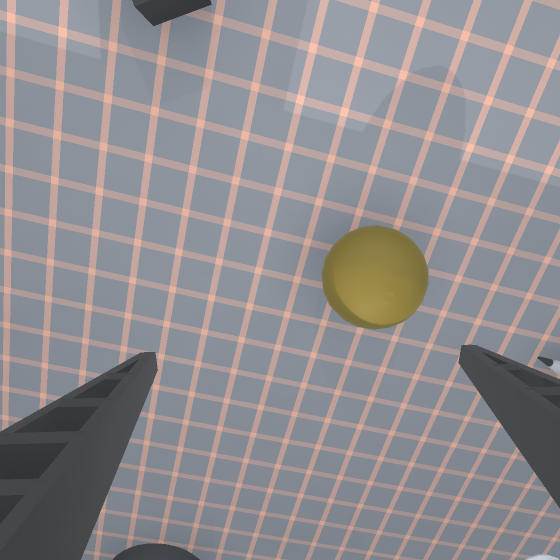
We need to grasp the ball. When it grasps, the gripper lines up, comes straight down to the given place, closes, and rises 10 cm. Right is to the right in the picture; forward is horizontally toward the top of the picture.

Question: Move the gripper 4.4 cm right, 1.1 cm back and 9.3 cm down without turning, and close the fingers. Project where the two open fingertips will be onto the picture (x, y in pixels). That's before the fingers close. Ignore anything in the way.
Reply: (290, 285) and (455, 282)

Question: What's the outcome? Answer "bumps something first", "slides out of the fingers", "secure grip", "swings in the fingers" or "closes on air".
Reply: secure grip
